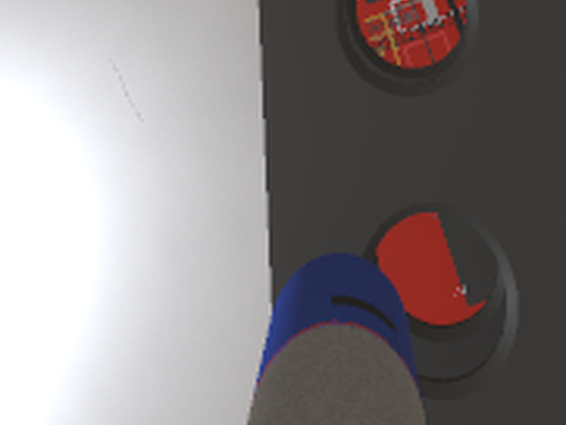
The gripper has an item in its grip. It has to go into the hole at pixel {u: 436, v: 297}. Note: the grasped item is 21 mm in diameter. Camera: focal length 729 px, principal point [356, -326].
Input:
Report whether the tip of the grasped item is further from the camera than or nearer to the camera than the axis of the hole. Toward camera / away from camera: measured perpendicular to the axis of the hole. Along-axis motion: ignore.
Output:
Further

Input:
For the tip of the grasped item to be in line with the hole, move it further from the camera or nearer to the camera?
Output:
Nearer

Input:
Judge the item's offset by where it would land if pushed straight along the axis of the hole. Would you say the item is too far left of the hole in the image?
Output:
Yes

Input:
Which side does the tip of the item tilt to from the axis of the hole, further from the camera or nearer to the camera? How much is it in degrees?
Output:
Further, 3.9°

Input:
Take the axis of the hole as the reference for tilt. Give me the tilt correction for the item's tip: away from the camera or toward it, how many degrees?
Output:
Toward the camera, 3.9°

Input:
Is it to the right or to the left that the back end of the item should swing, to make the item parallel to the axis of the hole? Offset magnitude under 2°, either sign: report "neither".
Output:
Left

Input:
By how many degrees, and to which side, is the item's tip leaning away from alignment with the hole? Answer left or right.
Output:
6.5 degrees, left

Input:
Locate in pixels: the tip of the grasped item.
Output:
[338, 338]

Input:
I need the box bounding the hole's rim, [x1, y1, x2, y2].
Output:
[366, 214, 507, 386]

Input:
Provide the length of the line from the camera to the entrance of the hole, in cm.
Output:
15.4 cm

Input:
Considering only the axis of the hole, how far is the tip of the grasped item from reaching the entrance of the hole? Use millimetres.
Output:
9.6 mm

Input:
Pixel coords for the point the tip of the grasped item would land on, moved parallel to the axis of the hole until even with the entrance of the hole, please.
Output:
[347, 307]

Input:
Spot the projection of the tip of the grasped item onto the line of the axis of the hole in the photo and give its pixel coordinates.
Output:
[435, 328]

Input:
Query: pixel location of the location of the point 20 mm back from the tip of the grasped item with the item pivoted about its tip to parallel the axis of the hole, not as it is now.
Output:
[316, 422]
